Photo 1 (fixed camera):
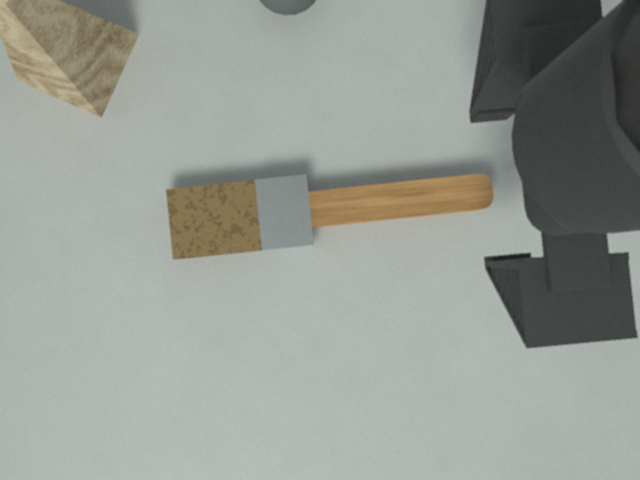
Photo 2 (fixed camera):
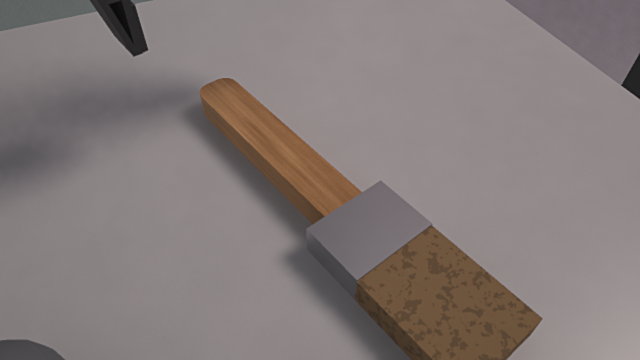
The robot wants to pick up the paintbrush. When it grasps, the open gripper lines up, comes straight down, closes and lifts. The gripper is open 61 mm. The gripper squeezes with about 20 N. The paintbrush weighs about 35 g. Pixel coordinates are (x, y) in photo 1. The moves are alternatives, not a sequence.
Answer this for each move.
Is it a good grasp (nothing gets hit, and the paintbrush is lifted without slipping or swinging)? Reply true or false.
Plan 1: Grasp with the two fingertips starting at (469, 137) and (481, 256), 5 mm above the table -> true
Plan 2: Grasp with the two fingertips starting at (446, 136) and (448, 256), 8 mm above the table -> true
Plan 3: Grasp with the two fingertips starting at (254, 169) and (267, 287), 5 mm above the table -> true
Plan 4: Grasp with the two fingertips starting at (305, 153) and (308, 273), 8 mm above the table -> true
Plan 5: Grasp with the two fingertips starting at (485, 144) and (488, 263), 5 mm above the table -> true
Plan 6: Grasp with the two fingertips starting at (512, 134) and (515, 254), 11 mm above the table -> false
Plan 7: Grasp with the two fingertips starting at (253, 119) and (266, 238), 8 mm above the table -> false
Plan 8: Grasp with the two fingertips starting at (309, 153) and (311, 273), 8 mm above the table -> true
